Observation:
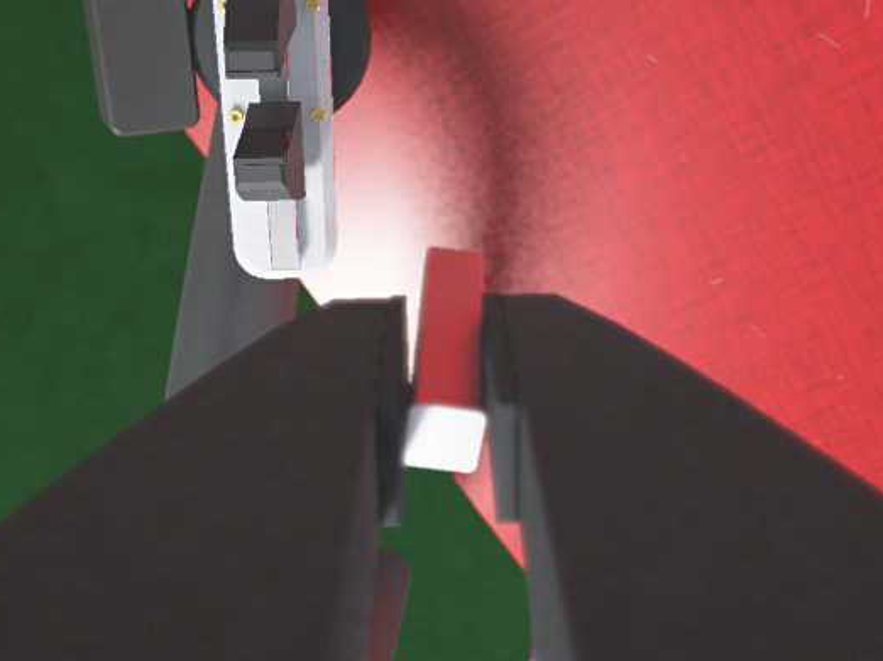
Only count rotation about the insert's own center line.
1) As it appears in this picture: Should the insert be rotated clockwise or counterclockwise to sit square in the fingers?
counterclockwise

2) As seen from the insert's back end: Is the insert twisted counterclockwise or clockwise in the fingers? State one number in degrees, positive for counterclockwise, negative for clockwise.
-9.0

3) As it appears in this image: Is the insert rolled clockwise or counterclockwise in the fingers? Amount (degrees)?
clockwise, 9.0°
